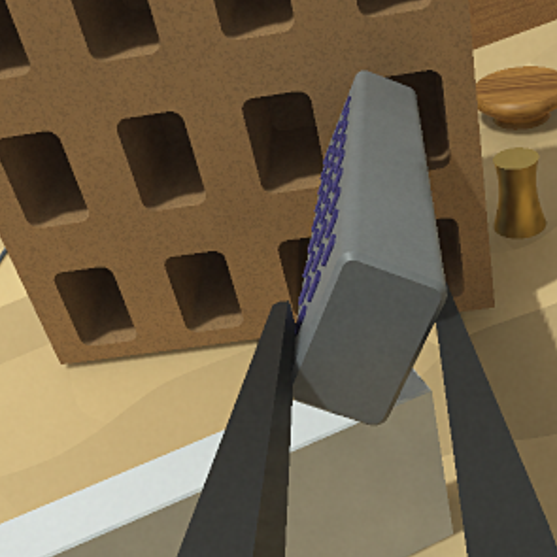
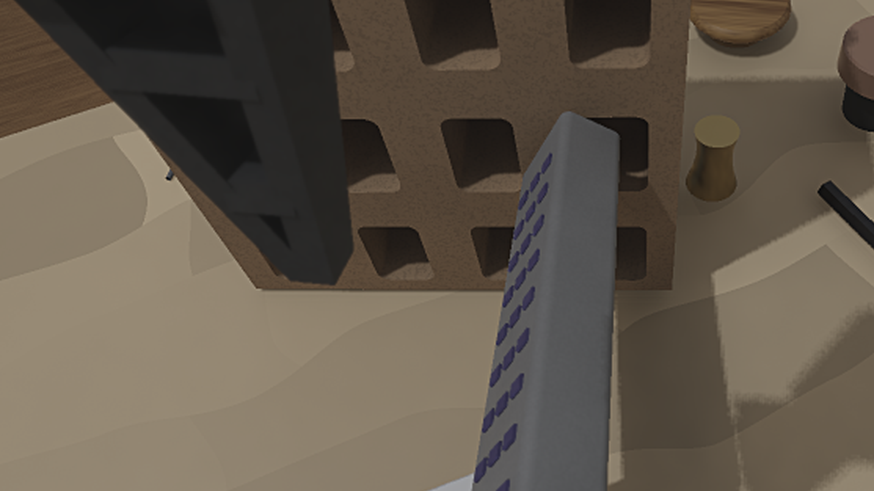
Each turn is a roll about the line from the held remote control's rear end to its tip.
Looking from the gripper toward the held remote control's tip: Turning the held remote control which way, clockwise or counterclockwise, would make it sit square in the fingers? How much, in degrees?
30.1° counterclockwise

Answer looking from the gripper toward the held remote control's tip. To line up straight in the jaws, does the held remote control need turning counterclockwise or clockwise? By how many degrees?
30.1° counterclockwise

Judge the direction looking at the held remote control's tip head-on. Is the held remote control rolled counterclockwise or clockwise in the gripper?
Counterclockwise
